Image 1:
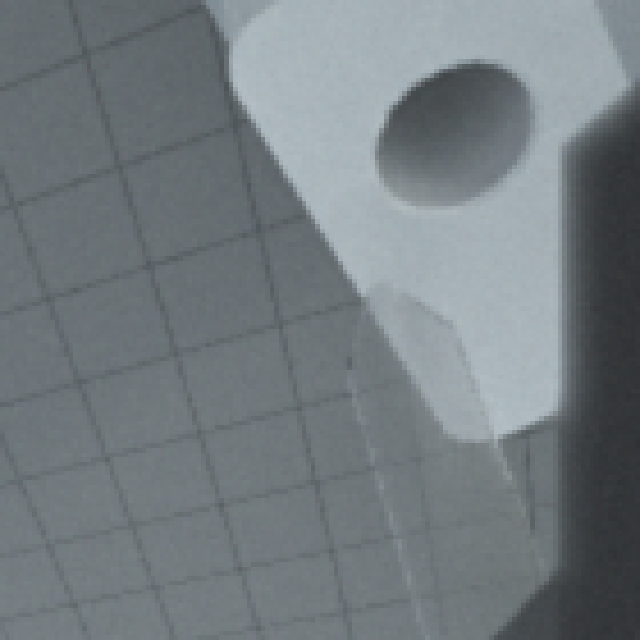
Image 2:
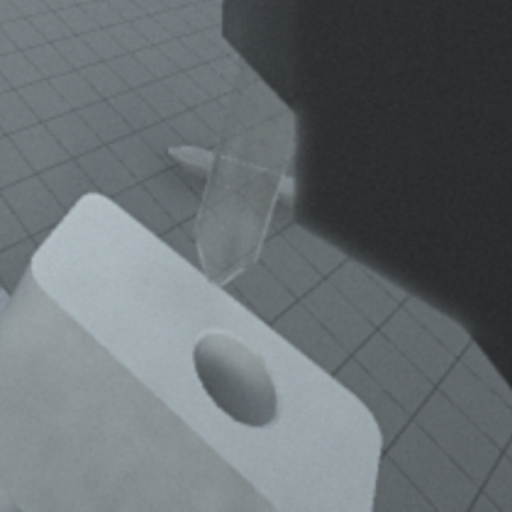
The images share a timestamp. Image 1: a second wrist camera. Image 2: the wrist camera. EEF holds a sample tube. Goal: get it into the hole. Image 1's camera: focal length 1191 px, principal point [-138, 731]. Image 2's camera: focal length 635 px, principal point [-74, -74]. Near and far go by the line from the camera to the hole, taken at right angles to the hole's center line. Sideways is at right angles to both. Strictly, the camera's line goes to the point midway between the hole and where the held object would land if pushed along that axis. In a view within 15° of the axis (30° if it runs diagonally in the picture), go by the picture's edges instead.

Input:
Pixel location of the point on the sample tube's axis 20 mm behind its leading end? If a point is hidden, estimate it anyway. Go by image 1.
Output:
[436, 459]

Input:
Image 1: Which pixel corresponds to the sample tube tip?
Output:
[380, 291]

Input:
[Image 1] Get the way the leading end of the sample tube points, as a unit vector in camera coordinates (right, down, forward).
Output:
[-0.01, -0.87, 0.49]

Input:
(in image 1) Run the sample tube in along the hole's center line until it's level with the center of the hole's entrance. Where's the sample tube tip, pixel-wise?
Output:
[377, 278]

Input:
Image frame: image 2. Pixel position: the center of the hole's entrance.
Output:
[236, 375]

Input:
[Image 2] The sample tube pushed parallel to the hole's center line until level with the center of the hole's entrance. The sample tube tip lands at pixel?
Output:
[208, 288]

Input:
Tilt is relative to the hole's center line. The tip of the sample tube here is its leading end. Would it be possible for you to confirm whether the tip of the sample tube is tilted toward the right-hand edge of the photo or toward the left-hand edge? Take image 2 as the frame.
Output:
It is tilted toward the right-hand edge.

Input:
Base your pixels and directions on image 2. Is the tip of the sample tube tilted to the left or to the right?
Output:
The tip is tilted to the right.

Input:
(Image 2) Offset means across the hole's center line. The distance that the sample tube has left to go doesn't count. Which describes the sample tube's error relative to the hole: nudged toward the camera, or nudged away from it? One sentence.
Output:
It's nudged away from the camera.

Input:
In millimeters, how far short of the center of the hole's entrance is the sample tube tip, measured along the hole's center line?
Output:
2.2 mm

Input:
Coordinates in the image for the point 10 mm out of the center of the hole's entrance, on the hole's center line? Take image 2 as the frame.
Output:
[271, 340]

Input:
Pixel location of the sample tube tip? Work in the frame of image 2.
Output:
[214, 281]

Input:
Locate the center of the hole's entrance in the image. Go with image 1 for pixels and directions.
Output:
[454, 141]

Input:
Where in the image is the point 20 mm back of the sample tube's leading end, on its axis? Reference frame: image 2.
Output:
[242, 183]

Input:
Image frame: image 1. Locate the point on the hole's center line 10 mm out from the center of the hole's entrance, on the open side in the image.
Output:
[473, 199]

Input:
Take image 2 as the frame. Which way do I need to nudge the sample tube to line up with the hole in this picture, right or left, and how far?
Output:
Right, 9.5 mm
